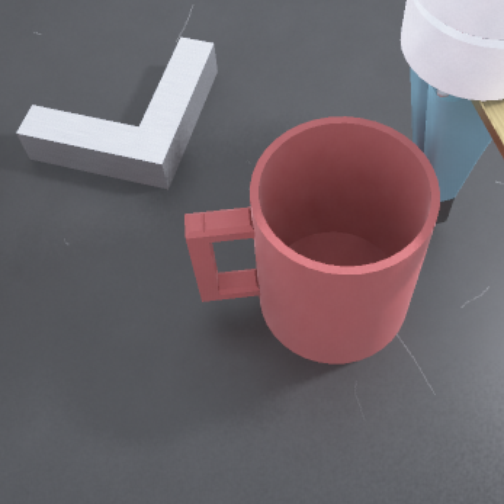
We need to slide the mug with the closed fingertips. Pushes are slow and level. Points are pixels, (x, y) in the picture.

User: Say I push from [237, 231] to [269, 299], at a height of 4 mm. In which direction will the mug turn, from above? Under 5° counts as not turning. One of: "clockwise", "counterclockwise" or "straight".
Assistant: counterclockwise
